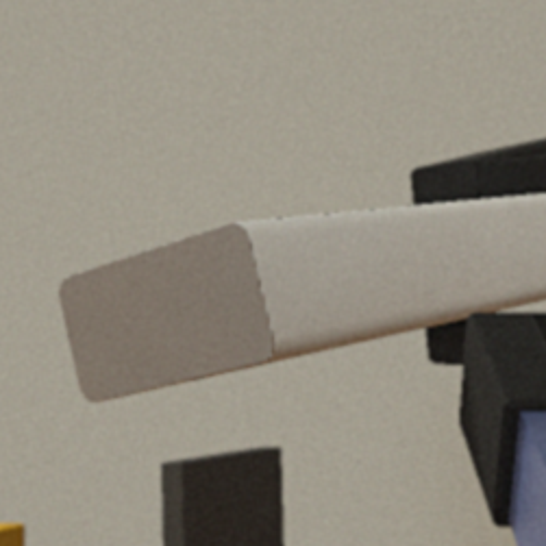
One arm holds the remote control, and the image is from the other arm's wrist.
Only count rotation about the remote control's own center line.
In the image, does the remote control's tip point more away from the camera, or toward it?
toward

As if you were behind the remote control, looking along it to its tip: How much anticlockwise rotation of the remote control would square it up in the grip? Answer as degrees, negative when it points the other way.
10

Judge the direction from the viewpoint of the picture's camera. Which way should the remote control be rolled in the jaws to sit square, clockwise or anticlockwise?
clockwise

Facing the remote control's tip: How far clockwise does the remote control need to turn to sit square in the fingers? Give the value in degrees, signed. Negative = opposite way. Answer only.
10
